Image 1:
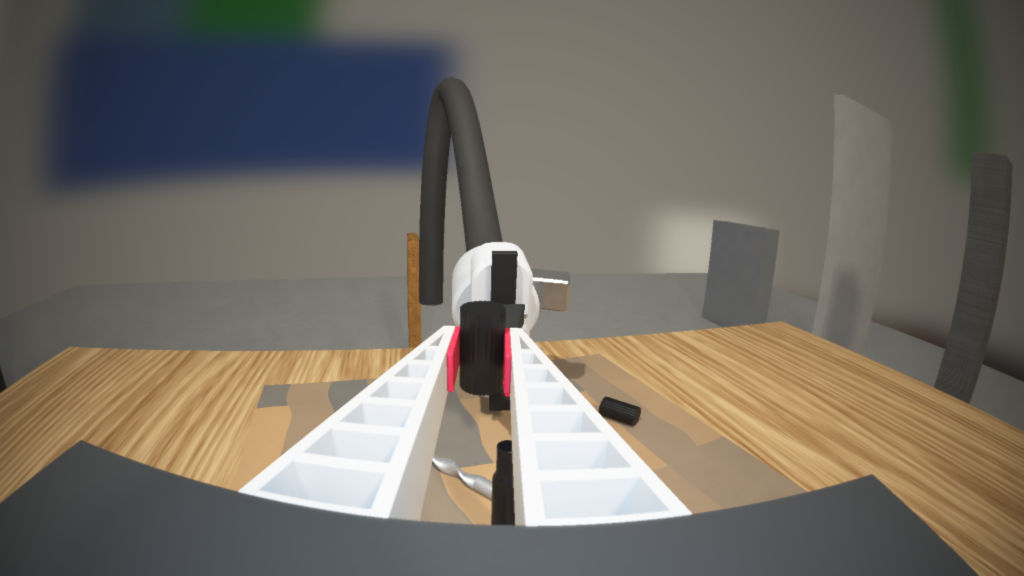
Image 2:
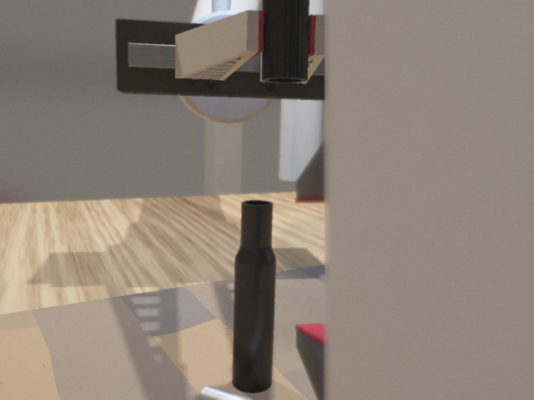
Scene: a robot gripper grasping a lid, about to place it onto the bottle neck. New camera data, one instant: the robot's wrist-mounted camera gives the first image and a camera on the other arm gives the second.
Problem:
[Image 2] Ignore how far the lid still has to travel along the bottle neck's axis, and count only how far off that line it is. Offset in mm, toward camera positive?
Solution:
-21.4 mm
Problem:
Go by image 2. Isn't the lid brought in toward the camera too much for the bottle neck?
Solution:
No
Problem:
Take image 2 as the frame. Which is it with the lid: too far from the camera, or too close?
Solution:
Too far from the camera, 21.4 mm.
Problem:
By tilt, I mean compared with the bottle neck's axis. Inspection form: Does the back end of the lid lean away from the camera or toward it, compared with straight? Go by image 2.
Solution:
The back end leans 3° away from the camera.
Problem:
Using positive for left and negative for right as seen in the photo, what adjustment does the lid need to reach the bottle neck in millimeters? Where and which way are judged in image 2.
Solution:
+8.1 mm
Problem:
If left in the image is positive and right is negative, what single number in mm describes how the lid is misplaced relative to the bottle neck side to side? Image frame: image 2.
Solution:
-8.1 mm
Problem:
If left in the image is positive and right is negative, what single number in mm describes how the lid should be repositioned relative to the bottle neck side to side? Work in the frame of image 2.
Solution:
+8.1 mm
